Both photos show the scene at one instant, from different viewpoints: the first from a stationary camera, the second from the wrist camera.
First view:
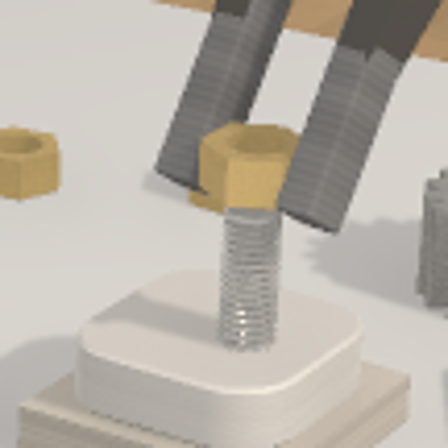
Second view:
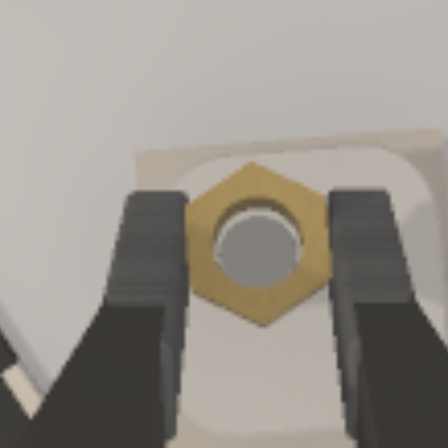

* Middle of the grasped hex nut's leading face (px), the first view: (254, 190)
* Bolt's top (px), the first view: (253, 208)
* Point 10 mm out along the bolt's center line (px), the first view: (256, 152)
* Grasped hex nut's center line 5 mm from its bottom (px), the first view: (256, 162)
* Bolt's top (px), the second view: (258, 254)
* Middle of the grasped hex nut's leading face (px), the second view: (258, 251)
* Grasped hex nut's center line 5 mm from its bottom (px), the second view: (258, 246)
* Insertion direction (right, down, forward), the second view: [-0.01, 0.17, 0.98]
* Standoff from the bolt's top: 3.2 mm
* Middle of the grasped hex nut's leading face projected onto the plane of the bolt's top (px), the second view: (258, 254)
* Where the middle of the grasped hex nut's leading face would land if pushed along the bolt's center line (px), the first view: (253, 208)
